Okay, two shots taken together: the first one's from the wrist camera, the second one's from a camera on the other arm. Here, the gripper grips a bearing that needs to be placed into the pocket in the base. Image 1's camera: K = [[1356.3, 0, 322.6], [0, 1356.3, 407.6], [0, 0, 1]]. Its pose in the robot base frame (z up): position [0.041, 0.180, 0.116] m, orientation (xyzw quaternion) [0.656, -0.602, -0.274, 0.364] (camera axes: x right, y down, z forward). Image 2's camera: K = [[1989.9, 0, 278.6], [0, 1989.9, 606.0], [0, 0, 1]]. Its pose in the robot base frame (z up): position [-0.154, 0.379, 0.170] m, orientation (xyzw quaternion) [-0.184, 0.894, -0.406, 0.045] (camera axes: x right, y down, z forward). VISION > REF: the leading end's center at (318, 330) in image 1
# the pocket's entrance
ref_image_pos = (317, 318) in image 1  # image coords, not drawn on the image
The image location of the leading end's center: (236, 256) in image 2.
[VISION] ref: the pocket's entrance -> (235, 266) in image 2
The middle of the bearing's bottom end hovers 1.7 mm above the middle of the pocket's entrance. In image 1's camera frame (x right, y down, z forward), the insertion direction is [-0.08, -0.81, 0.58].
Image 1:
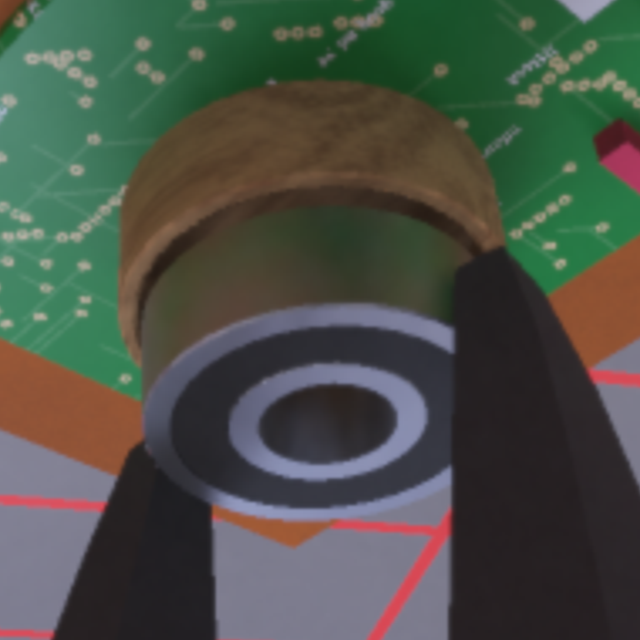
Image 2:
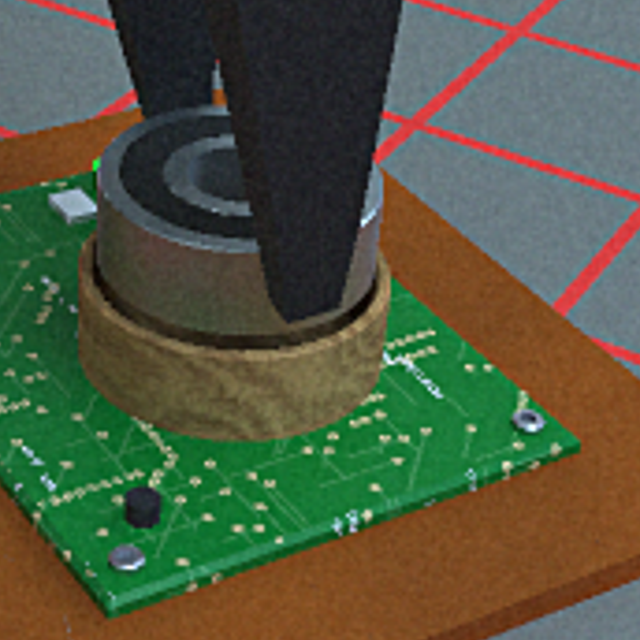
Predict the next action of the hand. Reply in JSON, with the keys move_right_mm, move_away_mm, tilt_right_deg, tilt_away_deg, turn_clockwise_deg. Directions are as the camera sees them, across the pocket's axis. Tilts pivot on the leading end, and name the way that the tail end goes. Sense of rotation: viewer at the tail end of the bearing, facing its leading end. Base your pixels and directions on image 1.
{"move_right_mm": 0.0, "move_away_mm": 0.0, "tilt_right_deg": 0, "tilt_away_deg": 0, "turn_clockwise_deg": 0}
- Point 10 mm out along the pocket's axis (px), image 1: (324, 391)
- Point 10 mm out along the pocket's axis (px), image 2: (239, 202)
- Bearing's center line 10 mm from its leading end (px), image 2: (240, 191)
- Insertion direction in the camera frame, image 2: [-0.07, 0.74, 0.67]
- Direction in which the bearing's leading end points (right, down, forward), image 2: [-0.07, 0.74, 0.67]
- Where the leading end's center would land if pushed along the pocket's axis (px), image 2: (235, 266)
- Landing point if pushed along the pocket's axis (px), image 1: (317, 318)
